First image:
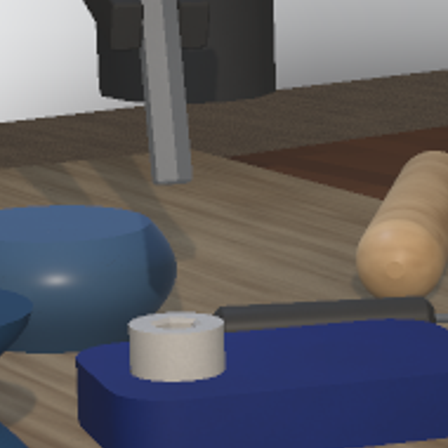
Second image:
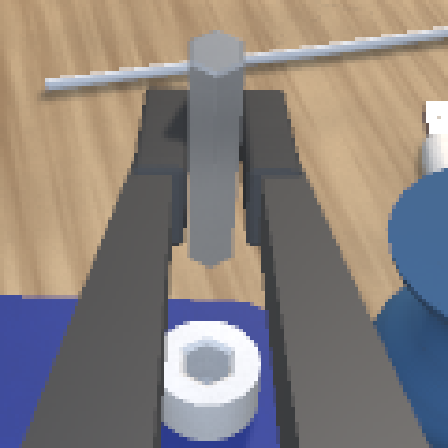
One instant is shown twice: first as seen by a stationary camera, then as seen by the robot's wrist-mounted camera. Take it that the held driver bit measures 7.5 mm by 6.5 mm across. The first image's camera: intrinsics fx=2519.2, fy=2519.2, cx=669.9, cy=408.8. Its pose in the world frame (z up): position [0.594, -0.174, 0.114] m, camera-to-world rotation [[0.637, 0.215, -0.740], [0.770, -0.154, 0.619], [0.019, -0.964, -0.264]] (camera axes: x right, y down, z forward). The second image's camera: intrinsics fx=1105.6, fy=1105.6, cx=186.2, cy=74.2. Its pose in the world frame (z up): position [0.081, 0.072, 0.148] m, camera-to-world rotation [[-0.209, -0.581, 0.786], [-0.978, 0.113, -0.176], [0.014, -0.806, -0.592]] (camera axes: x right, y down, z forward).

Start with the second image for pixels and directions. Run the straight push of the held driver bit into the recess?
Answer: Not yet. Swing the held driver bit's tail end 14 deg away from the camera, pivoting on its lower end. Then push it straight in.

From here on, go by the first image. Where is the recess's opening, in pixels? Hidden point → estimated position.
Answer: (176, 323)

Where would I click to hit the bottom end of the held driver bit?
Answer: (172, 183)

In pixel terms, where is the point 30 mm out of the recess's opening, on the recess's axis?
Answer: (170, 160)

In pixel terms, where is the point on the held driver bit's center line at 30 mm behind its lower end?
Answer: (157, 16)

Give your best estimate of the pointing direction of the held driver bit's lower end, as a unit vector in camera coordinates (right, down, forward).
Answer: [0.08, 1.00, 0.05]

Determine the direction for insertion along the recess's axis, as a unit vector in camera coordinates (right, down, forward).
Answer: [-0.02, 0.96, 0.26]

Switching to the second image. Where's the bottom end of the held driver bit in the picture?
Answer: (210, 247)

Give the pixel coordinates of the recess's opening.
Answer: (207, 361)

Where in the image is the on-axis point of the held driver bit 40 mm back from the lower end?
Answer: (216, 70)

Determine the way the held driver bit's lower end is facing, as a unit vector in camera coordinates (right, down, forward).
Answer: [0.00, 0.64, 0.76]

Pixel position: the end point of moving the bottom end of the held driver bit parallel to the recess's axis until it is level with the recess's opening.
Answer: (205, 362)

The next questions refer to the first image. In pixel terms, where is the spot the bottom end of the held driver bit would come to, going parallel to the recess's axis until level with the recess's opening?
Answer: (177, 322)
